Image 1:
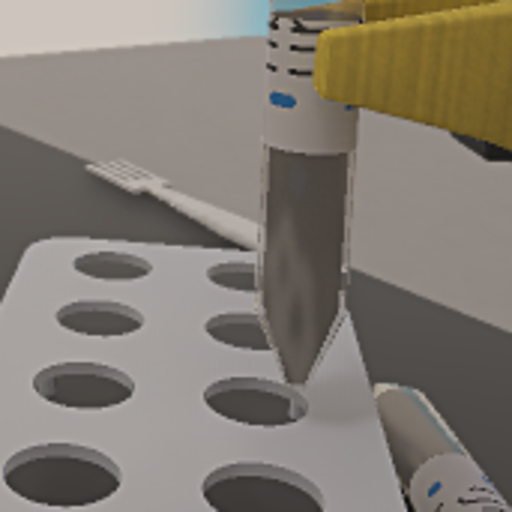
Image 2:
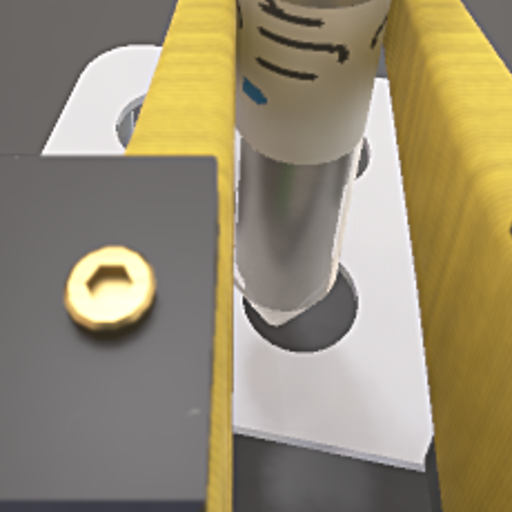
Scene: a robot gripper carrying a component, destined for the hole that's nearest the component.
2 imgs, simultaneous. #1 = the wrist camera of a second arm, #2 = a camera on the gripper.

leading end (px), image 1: x=295, y=385
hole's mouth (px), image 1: x=255, y=400
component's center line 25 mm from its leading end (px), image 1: x=303, y=248
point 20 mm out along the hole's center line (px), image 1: x=263, y=295
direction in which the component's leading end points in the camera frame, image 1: [-0.02, 0.99, 0.15]
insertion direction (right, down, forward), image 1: [-0.04, 0.98, 0.17]
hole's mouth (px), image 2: x=300, y=296
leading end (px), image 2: x=275, y=313
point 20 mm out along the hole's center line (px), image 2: x=308, y=222
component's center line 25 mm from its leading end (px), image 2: x=287, y=211
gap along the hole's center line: 0.005 m
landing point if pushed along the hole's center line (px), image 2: x=274, y=330
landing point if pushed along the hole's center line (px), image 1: x=293, y=412

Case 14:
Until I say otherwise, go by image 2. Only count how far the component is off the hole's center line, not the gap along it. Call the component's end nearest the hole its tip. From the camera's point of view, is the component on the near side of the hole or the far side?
The near side.

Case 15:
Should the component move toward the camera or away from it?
away

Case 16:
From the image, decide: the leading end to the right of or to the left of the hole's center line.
left

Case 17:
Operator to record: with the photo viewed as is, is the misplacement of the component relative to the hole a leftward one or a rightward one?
Leftward

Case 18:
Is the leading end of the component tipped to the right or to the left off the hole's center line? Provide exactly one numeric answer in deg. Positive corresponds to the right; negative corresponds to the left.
-1.1

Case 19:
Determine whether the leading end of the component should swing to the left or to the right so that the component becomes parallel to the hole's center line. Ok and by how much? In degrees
1.1° right

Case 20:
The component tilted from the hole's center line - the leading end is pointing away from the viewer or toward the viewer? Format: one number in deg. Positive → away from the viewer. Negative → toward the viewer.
-1.0

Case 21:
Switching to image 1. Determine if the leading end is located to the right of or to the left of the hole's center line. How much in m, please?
0.007 m right
